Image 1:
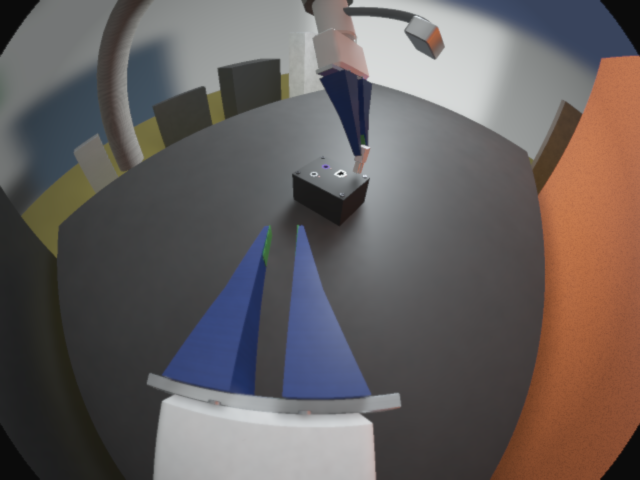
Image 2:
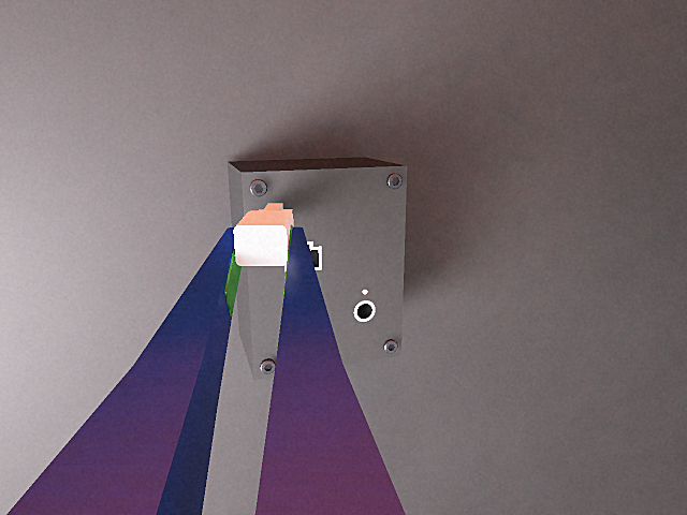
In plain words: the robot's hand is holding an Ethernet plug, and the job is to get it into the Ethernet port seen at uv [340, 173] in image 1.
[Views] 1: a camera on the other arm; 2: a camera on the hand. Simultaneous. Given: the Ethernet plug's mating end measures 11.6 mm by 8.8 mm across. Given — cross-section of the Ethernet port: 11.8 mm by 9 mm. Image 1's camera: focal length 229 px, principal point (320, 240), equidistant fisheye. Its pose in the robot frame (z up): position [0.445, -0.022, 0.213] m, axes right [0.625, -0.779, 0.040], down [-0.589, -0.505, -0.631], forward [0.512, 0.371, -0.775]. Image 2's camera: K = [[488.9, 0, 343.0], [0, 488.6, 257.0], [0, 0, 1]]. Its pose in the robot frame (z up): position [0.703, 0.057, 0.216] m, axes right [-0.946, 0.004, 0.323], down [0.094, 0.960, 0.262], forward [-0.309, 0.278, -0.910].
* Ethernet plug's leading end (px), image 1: (356, 172)
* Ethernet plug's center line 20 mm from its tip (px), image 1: (361, 157)
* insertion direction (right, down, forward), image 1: [-0.04, 0.63, 0.77]
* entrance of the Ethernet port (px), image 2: (303, 259)
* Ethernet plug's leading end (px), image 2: (276, 218)
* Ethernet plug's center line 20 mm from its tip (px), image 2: (268, 232)
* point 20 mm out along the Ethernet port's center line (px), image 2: (318, 275)
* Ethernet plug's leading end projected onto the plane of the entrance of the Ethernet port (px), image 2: (273, 215)
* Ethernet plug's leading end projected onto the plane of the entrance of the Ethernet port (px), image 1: (356, 175)
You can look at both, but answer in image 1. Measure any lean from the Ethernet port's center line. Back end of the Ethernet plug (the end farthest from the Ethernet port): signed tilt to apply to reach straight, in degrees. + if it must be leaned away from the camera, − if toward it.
-17°
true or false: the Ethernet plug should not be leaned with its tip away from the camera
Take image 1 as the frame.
false
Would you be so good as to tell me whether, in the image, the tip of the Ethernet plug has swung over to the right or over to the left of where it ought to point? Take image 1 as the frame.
It has swung 8° over to the left.
